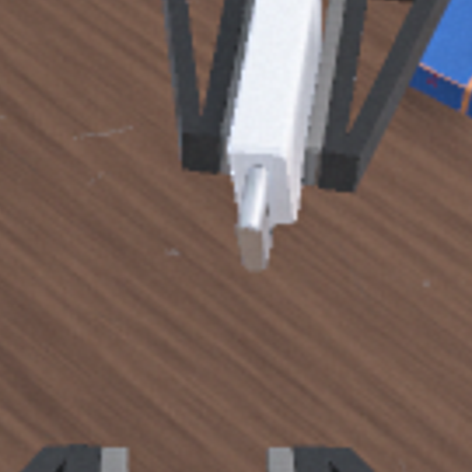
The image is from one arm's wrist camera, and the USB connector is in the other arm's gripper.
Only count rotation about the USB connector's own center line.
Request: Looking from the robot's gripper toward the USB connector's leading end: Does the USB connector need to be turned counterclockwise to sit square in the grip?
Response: yes
